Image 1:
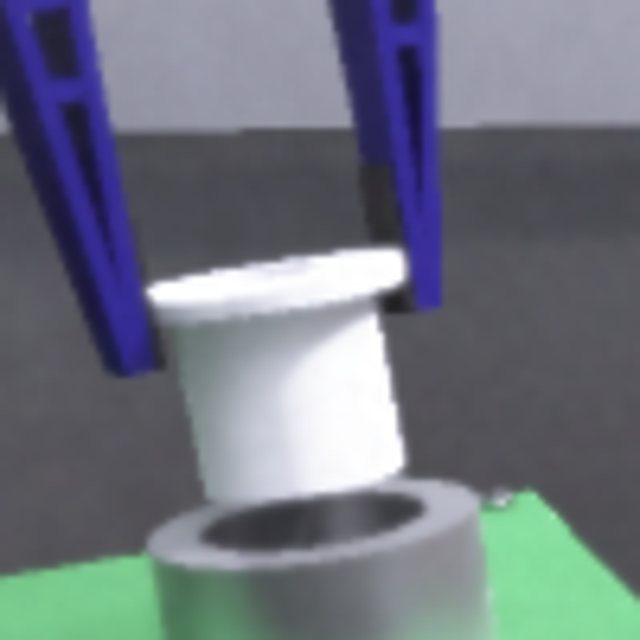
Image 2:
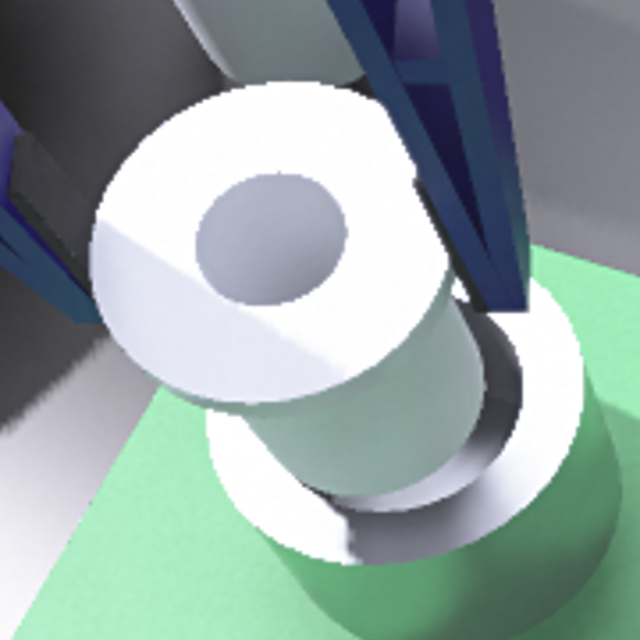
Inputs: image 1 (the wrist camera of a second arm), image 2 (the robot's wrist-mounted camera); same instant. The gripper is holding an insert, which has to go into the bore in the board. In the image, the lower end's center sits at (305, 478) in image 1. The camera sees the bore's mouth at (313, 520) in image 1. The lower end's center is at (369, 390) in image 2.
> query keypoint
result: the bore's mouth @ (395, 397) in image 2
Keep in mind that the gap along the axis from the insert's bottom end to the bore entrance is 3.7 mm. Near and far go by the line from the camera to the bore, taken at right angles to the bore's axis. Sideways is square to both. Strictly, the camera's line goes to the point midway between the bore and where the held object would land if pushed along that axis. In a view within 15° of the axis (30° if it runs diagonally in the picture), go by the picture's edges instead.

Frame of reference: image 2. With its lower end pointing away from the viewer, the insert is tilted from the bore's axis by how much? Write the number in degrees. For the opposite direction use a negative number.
4
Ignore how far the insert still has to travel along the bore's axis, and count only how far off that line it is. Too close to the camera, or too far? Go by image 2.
Too close.
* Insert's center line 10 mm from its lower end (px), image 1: (284, 374)
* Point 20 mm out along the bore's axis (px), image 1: (280, 311)
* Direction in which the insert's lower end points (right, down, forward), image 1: [0.14, 0.95, 0.28]
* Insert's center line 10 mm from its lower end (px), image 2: (321, 317)
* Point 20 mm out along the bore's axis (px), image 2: (301, 228)
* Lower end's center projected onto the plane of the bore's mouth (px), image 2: (384, 417)
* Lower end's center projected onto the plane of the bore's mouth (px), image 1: (311, 516)
